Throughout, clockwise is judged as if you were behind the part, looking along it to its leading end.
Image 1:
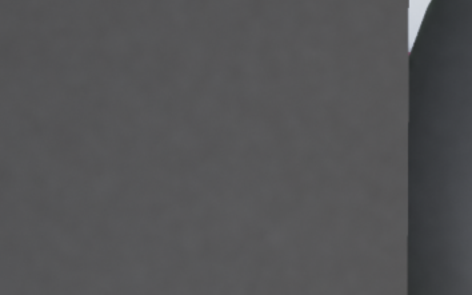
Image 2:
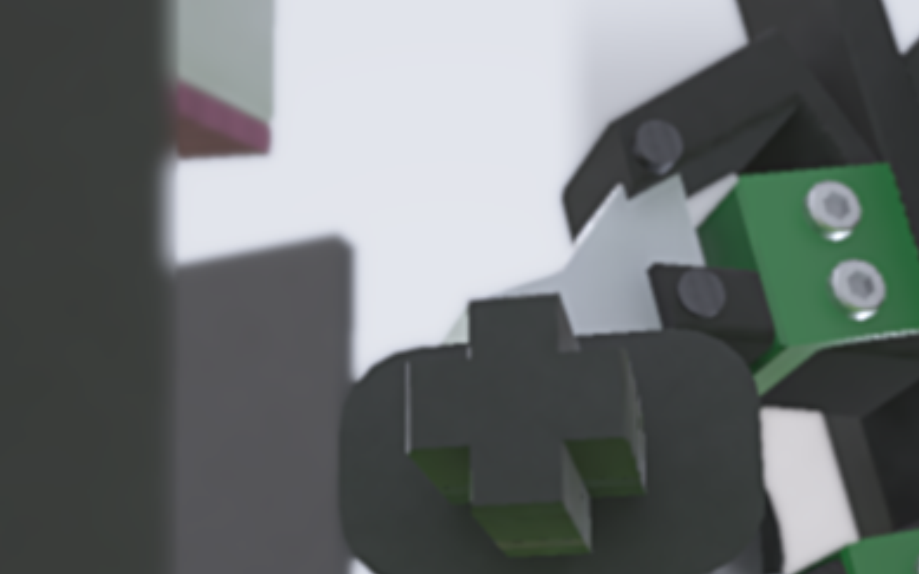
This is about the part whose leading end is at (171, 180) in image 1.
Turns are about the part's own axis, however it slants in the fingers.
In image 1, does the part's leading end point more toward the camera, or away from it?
away
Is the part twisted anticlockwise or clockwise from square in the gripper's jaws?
anticlockwise
